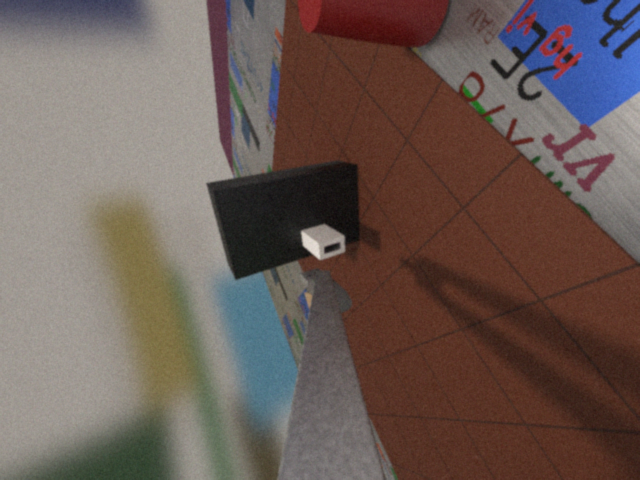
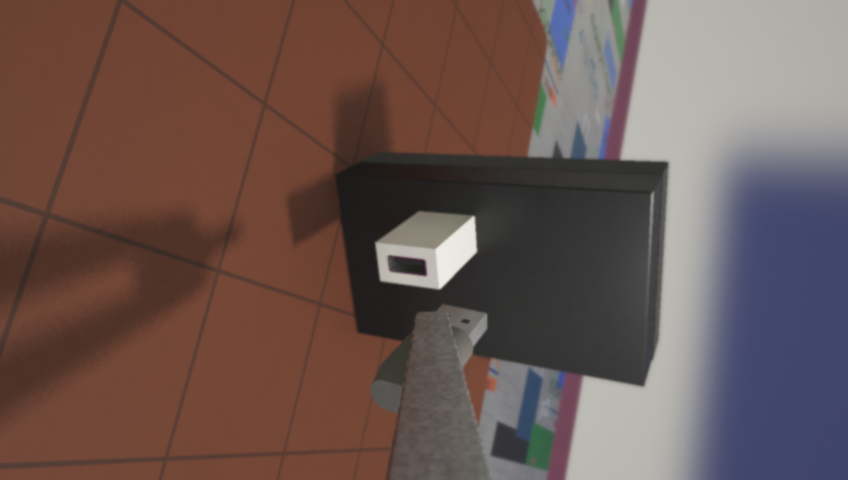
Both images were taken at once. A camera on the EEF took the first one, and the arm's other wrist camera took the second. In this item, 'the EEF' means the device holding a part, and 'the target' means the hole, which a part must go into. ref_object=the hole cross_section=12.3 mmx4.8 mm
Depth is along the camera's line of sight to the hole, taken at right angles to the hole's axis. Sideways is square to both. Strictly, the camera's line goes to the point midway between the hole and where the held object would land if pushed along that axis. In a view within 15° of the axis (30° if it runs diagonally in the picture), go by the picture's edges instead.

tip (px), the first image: [309, 273]
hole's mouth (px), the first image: [332, 247]
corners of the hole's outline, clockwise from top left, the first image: [324, 247], [339, 242], [340, 248], [324, 253]
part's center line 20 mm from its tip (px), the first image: [325, 290]
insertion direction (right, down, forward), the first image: [-0.46, -0.33, 0.82]
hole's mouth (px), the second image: [407, 265]
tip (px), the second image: [464, 316]
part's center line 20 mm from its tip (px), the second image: [429, 357]
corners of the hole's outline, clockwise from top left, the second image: [388, 256], [424, 260], [426, 275], [390, 270]
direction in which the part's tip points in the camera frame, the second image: [0.45, -0.37, 0.81]
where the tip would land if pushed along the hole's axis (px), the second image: [496, 279]
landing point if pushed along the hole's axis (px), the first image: [294, 258]
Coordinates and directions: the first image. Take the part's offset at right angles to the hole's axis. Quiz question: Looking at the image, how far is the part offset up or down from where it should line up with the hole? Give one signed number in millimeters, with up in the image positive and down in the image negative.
-21.9 mm
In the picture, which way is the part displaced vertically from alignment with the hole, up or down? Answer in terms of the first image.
Down
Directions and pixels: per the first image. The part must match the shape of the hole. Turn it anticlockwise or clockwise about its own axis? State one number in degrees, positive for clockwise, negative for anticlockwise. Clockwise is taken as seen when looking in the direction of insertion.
-3
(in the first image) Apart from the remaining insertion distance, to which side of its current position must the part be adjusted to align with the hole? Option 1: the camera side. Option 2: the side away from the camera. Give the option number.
2
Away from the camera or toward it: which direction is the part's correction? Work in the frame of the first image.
Away from the camera.
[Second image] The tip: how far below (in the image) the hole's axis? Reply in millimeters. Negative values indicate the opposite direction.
+20.8
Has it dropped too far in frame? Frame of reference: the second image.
Yes
